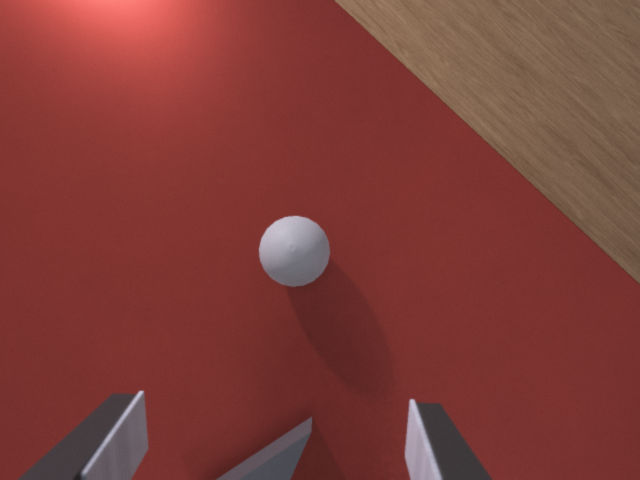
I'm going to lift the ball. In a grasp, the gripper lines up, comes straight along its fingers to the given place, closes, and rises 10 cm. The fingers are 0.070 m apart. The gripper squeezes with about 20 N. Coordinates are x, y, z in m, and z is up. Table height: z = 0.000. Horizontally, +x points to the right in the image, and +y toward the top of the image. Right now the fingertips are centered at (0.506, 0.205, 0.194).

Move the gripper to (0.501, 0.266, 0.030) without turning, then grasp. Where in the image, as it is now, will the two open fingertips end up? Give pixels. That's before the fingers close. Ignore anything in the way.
(241, 248) and (346, 251)

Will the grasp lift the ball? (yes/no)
yes
